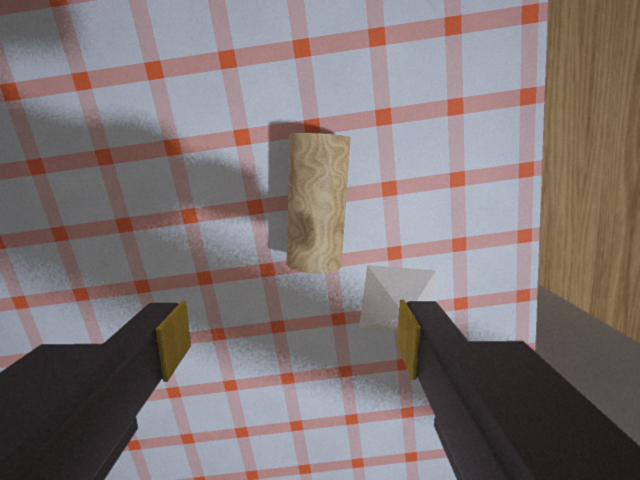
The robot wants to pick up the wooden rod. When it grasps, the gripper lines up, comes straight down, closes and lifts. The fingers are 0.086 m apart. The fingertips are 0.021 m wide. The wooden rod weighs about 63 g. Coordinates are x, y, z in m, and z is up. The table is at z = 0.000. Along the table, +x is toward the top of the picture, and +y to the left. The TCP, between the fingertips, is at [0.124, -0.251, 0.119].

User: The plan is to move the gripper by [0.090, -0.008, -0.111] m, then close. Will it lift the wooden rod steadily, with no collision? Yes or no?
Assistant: No
